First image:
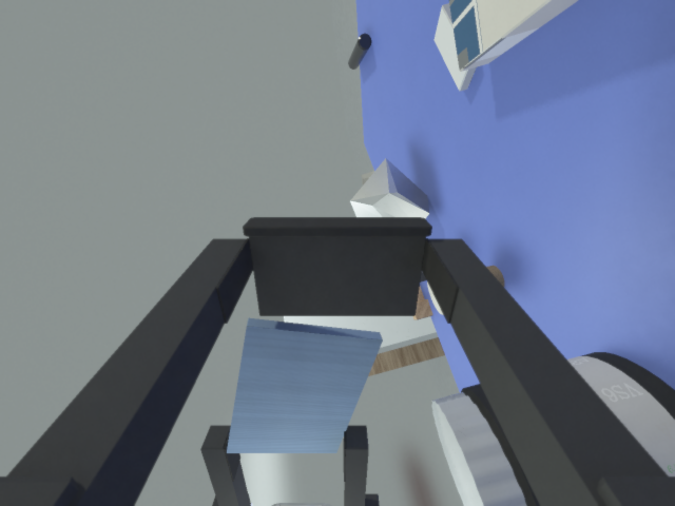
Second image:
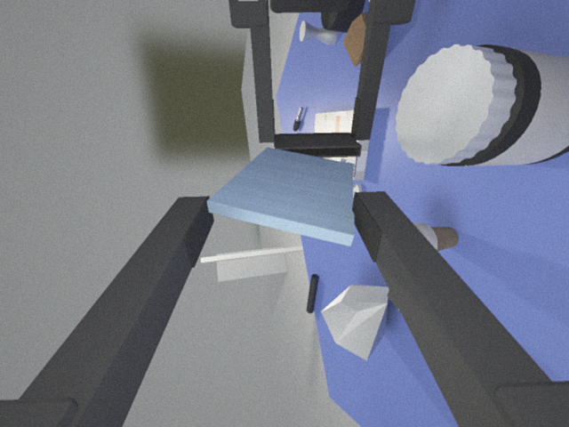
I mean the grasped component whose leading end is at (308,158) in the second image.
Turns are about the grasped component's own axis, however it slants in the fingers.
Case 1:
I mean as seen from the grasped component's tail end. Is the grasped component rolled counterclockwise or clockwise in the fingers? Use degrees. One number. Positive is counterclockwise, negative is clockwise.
-8.4
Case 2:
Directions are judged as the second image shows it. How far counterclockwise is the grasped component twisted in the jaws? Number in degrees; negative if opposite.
-8.4
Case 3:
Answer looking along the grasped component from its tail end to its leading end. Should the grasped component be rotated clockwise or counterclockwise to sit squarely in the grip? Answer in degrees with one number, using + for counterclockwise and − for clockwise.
8.4
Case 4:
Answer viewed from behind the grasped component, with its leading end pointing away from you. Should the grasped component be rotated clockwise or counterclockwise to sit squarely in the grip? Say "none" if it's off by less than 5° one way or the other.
counterclockwise
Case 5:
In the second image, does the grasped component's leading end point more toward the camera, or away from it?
away
